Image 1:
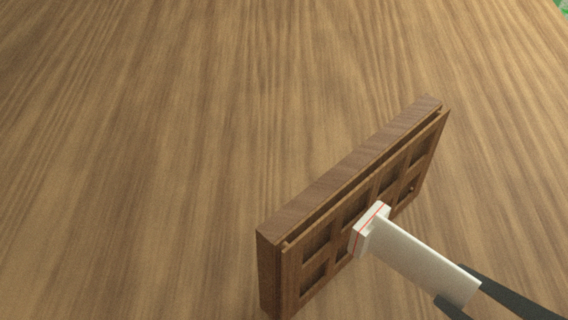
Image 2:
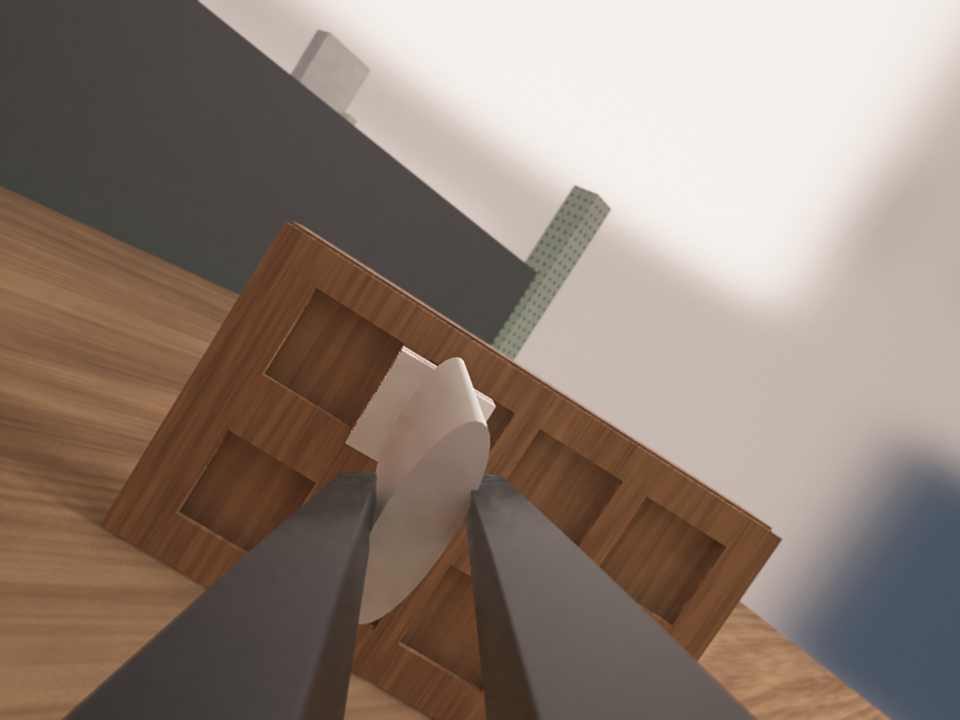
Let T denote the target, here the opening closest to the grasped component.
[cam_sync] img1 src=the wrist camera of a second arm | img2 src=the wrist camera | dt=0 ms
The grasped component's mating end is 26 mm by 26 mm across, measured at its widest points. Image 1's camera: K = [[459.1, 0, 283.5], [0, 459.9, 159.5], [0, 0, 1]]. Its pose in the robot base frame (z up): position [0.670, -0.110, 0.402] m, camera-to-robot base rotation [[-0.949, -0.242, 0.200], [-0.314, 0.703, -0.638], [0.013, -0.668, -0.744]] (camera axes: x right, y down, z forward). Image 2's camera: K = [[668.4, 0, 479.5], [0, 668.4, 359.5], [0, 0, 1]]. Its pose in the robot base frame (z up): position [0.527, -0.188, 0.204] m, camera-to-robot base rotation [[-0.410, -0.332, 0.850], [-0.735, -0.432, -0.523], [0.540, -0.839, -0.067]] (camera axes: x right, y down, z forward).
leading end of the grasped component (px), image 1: (361, 225)
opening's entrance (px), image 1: (357, 209)
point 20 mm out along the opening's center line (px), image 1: (383, 228)
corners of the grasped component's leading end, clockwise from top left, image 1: (377, 200), (370, 223), (347, 249), (352, 227)
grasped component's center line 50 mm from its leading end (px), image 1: (436, 277)
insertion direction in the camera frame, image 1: [-0.70, -0.53, 0.47]
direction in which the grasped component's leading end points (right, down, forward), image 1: [-0.75, -0.51, 0.42]
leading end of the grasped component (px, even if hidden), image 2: (421, 415)
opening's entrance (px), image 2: (445, 428)
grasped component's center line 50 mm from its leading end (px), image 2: (419, 481)
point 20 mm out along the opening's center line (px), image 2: (444, 445)
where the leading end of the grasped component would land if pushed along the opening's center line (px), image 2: (423, 409)
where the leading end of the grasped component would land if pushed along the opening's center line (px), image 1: (349, 215)
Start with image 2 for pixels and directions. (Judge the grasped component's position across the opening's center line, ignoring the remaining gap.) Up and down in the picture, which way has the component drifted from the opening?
Up
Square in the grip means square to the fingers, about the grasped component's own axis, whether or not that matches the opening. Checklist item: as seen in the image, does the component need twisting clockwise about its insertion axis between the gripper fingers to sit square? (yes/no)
No
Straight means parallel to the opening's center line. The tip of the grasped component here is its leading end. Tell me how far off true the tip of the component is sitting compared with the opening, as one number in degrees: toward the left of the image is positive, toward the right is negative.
3°
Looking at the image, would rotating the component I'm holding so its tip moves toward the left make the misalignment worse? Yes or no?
Yes
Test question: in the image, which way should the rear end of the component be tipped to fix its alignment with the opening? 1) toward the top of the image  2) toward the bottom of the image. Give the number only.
1
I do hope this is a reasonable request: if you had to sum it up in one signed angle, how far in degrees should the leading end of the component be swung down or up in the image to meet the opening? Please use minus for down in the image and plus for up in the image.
-3°
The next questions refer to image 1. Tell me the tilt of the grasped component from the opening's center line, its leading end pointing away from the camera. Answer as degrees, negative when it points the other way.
-3
